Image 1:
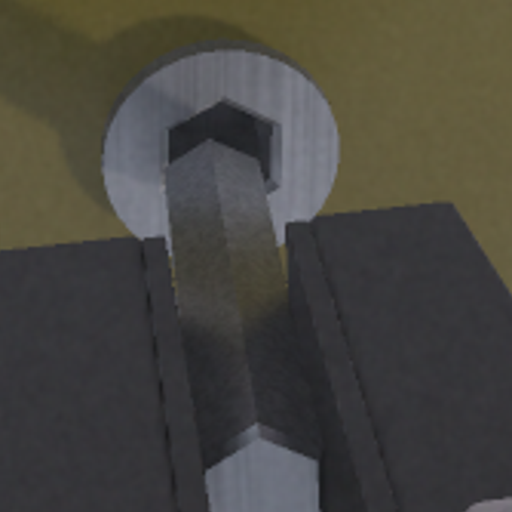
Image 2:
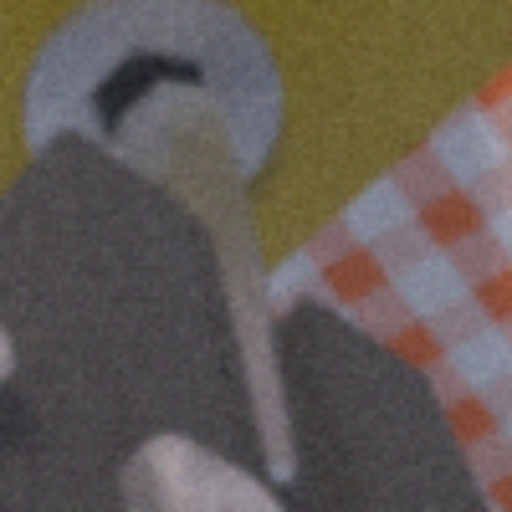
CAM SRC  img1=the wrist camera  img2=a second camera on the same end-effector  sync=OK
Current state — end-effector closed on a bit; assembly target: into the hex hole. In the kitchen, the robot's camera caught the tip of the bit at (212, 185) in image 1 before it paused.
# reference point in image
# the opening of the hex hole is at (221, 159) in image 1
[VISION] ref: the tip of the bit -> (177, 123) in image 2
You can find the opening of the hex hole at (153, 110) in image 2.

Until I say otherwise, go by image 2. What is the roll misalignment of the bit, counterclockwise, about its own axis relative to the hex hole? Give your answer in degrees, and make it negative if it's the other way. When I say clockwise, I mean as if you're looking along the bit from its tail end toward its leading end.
4

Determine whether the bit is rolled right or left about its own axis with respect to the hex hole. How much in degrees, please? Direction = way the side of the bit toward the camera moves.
left, 4°

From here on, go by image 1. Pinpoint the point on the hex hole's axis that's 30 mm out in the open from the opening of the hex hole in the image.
(292, 445)

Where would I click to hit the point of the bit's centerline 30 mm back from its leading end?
(257, 460)

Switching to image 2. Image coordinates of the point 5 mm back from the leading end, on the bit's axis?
(184, 170)

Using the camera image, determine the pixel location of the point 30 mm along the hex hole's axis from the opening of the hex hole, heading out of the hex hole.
(209, 423)

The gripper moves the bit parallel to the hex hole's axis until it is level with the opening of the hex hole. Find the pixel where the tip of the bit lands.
(174, 108)

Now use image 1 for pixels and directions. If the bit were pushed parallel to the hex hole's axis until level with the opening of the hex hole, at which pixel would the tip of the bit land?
(208, 172)
